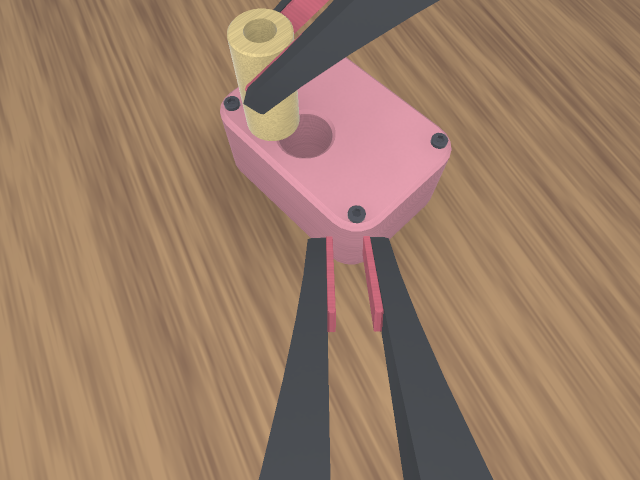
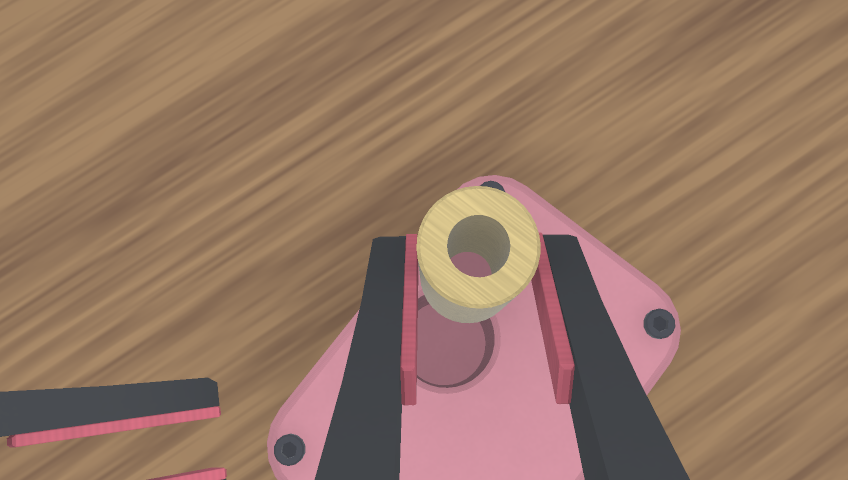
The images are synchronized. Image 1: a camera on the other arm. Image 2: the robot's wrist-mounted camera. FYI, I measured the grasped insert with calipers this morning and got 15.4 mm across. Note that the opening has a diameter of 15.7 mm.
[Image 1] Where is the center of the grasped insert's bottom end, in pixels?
[273, 119]

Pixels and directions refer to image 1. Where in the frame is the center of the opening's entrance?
[305, 133]

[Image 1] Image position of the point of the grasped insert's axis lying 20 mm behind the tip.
[265, 67]

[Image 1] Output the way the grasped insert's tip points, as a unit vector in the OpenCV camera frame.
[0.00, 0.41, 0.91]

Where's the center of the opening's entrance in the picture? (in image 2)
[446, 338]

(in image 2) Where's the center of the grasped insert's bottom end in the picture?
[467, 275]

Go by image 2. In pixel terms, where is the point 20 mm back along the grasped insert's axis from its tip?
[474, 258]

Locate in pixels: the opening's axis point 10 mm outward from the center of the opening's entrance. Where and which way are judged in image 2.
[447, 335]

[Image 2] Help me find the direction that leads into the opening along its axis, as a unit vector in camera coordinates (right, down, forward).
[0.01, 0.16, 0.99]

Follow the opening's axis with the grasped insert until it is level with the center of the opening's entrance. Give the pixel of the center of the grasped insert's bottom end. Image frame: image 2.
[467, 275]

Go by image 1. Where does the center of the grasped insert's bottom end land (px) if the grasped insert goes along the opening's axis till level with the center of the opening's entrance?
[273, 119]

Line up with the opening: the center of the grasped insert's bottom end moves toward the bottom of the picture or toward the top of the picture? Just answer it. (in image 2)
down

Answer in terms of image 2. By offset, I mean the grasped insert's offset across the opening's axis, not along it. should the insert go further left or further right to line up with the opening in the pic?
further left

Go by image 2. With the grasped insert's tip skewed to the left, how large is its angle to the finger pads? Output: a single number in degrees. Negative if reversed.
0

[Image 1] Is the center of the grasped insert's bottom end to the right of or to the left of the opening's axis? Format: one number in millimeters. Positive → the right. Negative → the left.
-9

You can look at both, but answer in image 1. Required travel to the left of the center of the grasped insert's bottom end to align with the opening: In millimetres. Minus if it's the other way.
-9

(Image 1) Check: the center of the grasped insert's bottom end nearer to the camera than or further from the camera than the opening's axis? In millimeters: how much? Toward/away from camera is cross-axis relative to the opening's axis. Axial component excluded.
6 mm further

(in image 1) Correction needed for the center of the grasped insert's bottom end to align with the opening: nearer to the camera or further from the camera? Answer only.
nearer
